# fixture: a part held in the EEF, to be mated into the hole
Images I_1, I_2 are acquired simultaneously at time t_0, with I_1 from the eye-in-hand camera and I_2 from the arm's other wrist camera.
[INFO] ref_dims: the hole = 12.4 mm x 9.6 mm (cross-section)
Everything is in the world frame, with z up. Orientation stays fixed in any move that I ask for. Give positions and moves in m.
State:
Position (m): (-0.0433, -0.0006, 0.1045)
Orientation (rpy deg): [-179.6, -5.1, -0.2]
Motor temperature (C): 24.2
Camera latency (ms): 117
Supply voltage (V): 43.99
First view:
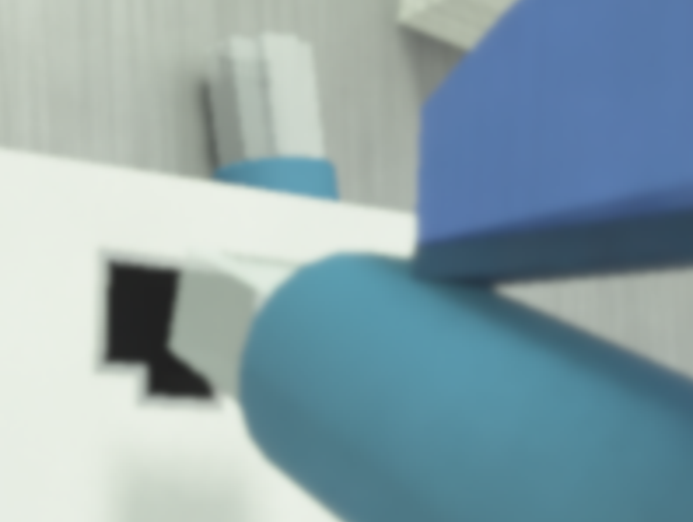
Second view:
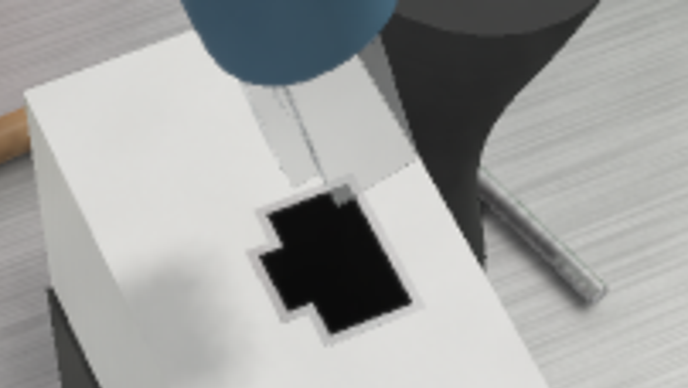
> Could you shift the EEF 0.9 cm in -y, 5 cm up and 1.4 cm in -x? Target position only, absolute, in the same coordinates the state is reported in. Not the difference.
(-0.0573, -0.0096, 0.1545)
